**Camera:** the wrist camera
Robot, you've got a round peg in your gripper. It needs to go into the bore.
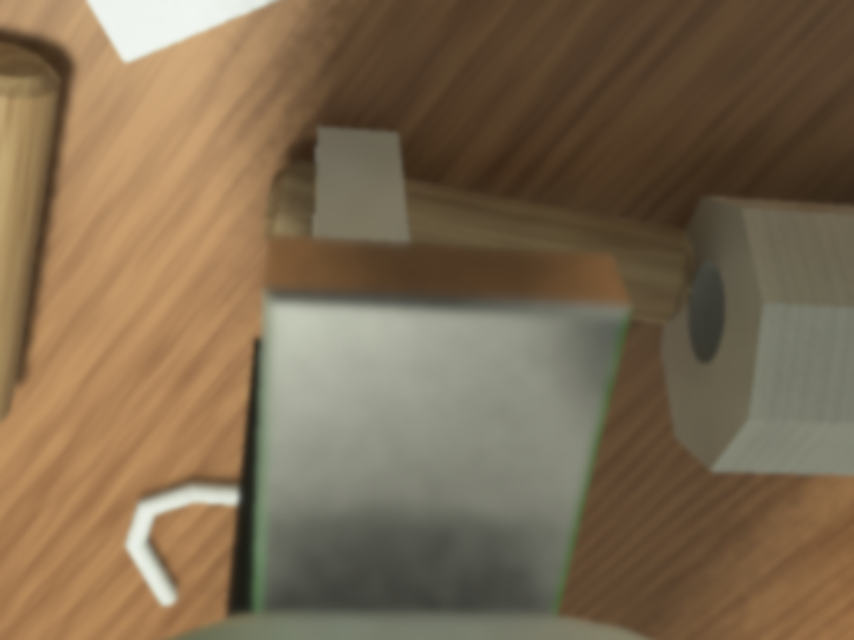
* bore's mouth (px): (706, 313)
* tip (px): (685, 278)
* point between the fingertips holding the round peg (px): (353, 195)
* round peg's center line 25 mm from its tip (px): (518, 248)
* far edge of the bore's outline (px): (688, 311)
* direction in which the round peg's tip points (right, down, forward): [0.98, 0.18, 0.02]
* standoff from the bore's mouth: 2 mm
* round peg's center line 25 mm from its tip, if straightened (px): (518, 269)
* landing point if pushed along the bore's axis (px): (698, 279)
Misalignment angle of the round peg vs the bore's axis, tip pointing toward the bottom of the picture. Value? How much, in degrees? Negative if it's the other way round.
7
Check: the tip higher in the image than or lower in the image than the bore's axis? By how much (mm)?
5 mm higher
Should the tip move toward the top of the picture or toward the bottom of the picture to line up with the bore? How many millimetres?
5 mm down
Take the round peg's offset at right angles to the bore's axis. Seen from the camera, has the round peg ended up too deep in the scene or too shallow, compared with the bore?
Too deep
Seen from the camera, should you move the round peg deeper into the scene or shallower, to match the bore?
Shallower
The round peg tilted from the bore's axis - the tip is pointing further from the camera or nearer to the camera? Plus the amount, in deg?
7° nearer
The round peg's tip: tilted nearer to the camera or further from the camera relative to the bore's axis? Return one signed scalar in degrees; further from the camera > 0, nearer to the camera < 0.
-7
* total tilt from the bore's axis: 10°
